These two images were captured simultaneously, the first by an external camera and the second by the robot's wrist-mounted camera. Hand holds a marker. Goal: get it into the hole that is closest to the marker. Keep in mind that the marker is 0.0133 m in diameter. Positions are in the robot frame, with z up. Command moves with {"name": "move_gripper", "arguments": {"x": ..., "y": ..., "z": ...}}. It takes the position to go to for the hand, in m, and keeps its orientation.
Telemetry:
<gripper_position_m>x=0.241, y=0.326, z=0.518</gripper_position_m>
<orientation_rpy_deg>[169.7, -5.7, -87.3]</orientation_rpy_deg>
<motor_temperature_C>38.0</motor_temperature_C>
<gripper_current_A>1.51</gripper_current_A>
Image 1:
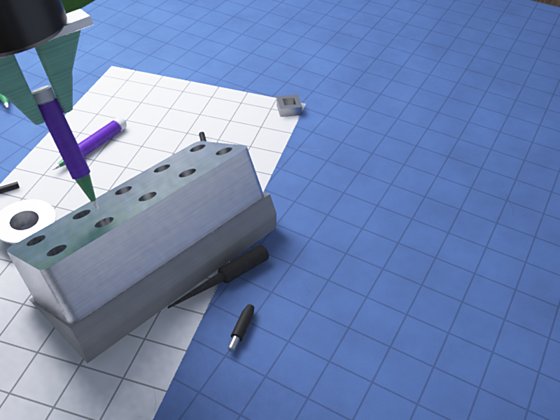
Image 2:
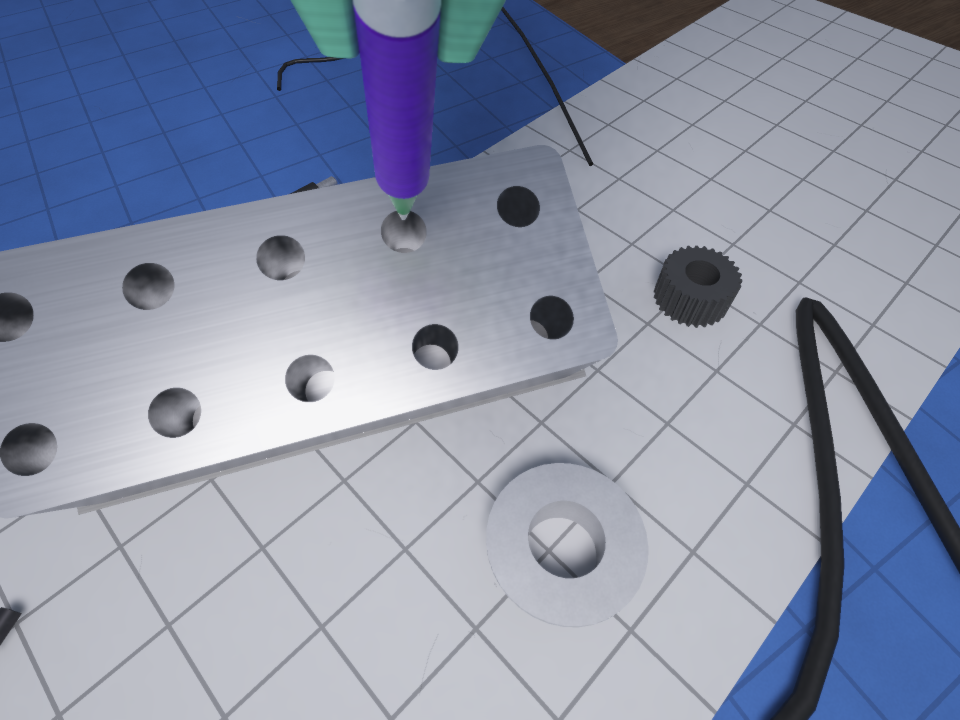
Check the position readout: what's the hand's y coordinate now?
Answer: 0.326
